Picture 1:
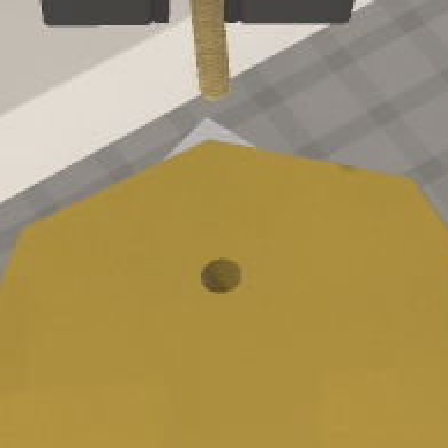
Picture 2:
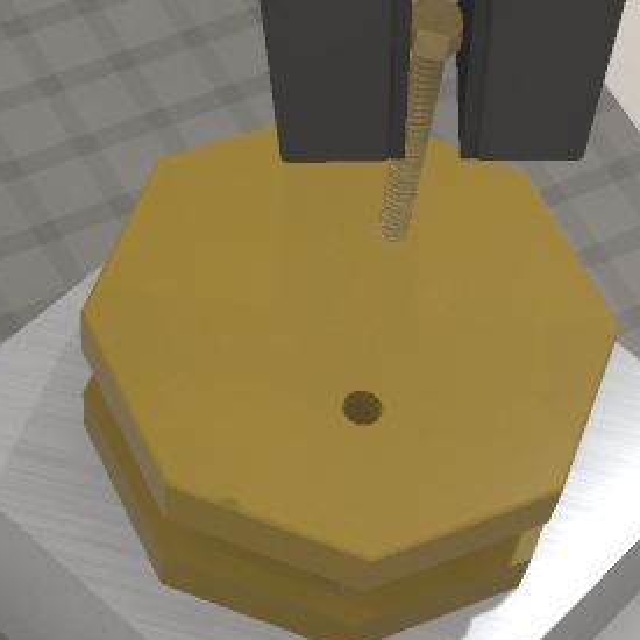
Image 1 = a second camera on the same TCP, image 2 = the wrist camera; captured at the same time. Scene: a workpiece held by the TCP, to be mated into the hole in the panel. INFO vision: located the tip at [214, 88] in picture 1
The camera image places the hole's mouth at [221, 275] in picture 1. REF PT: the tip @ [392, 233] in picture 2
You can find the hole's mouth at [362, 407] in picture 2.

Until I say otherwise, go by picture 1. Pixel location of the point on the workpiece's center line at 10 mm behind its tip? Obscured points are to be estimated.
[208, 16]
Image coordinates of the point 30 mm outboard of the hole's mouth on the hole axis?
[202, 85]
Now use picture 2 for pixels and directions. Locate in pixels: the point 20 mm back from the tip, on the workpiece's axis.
[428, 57]
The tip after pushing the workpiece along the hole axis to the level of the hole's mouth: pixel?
[352, 411]
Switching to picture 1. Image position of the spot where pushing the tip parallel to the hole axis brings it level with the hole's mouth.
[231, 271]
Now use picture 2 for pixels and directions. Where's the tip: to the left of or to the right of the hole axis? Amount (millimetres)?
left, 1.0 mm
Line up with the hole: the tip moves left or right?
right
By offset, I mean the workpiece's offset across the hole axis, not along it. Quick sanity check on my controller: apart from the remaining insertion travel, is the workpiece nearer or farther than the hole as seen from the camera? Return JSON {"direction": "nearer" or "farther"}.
{"direction": "nearer"}
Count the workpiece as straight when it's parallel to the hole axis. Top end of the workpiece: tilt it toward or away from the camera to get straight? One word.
toward
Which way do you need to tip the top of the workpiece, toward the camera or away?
toward
